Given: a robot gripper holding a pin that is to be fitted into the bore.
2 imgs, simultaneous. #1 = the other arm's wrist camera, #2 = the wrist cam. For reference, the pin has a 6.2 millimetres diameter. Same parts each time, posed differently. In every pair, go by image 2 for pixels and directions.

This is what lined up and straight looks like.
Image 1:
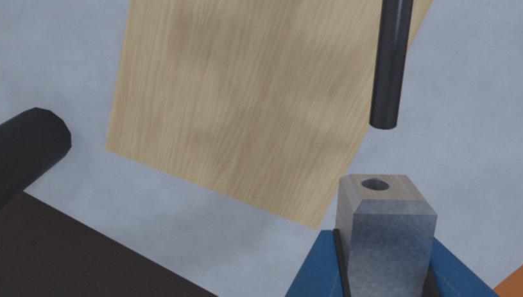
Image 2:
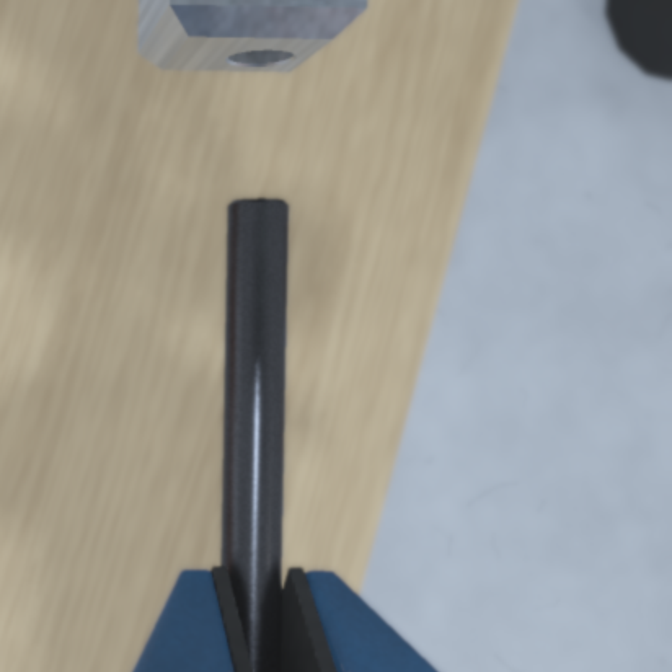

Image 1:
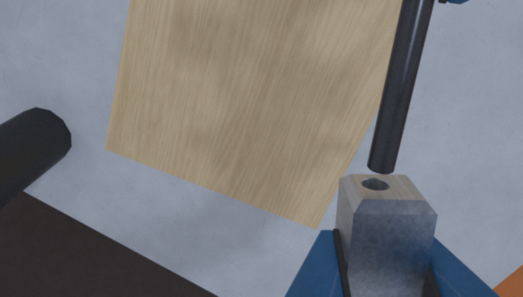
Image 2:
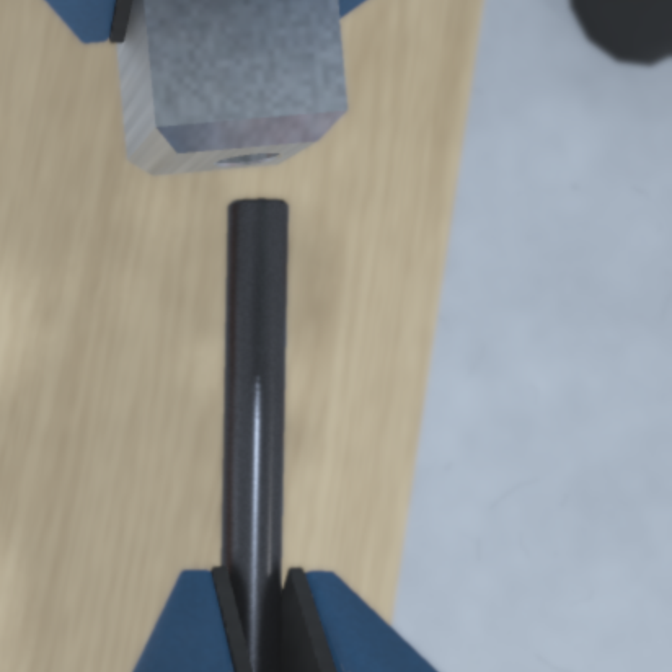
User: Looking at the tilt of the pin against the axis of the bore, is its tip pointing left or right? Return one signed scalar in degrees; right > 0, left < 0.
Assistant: +6.1

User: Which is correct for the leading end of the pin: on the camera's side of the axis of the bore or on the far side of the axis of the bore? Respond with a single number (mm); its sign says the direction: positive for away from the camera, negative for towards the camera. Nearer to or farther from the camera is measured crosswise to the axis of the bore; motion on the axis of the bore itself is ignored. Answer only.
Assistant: -2.1

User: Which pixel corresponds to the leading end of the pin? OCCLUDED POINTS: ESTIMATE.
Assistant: (257, 200)

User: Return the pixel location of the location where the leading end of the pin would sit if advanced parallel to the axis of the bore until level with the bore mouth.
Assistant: (253, 156)

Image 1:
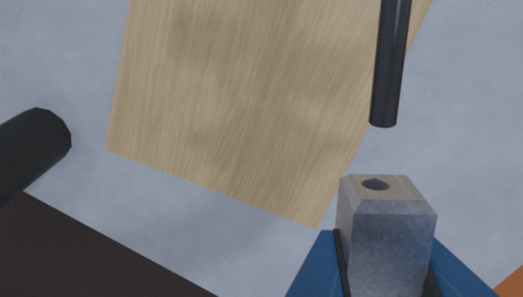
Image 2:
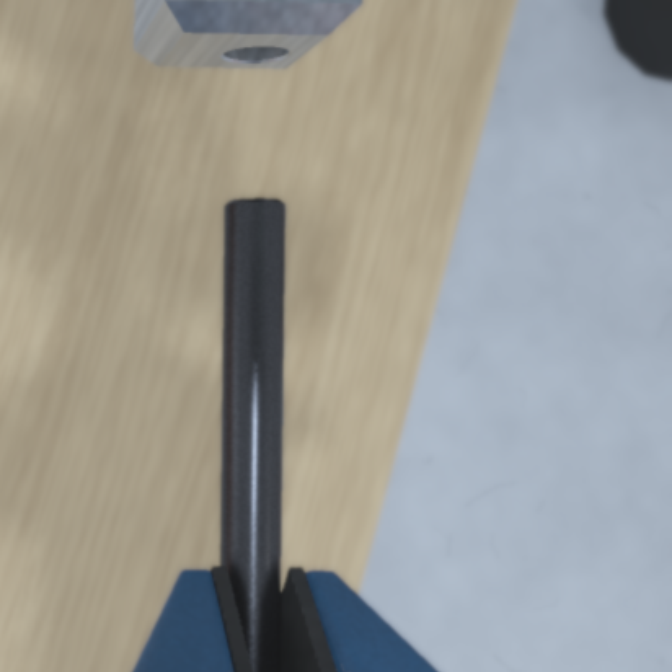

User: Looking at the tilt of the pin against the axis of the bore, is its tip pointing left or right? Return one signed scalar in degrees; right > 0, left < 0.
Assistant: -0.4

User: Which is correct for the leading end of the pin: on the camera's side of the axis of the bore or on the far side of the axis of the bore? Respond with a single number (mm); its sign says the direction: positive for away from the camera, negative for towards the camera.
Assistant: 0.0

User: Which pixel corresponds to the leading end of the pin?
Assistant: (254, 200)

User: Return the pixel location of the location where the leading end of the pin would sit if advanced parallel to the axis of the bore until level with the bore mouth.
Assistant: (257, 55)

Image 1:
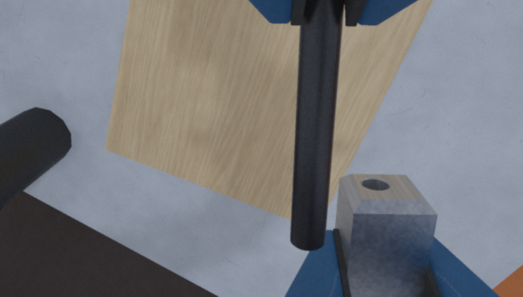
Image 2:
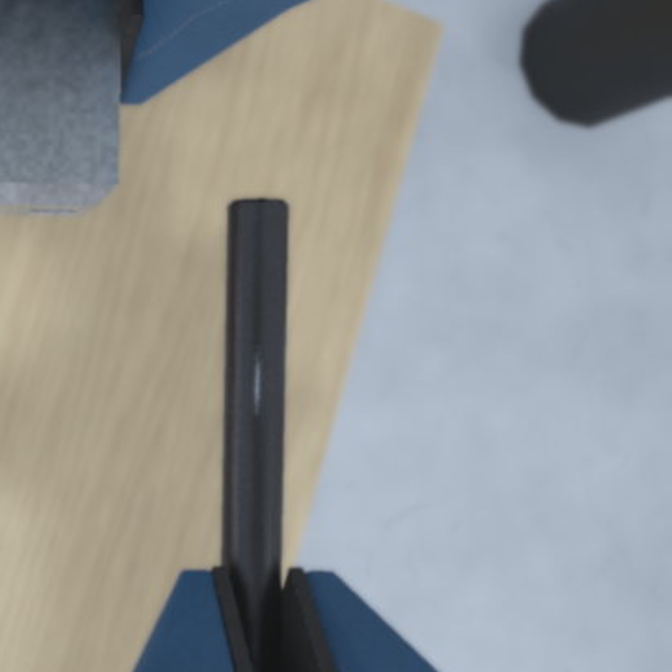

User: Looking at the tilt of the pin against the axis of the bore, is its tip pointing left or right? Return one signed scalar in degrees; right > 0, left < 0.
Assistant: 0.0

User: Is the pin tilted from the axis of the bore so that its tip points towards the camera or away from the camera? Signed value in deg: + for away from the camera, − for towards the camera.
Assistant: 0.0

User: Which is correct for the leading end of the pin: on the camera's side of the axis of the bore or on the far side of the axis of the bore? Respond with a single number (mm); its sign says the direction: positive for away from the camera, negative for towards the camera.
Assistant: -23.6

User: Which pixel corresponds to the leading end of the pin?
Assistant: (257, 200)

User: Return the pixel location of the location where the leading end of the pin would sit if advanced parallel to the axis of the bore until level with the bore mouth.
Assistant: (258, 188)

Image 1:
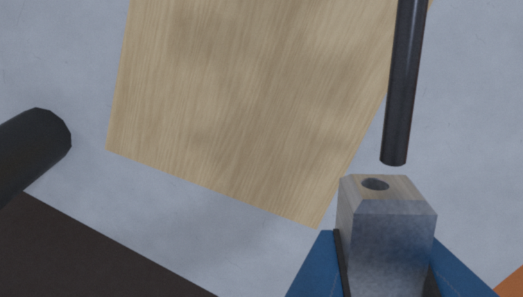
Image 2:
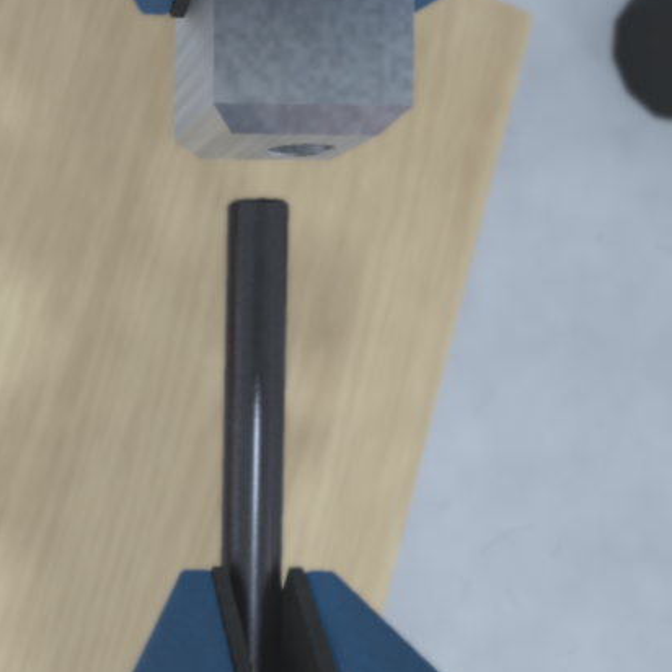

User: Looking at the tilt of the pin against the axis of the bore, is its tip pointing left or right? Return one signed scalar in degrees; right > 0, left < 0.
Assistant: +0.5

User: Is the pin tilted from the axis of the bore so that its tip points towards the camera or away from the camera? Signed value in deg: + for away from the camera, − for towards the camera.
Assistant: -1.3

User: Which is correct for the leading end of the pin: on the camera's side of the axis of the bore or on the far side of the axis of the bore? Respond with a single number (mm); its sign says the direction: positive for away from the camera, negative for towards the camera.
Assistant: +0.4

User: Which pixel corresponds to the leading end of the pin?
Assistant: (257, 200)

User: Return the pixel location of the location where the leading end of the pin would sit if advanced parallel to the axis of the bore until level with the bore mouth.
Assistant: (258, 152)
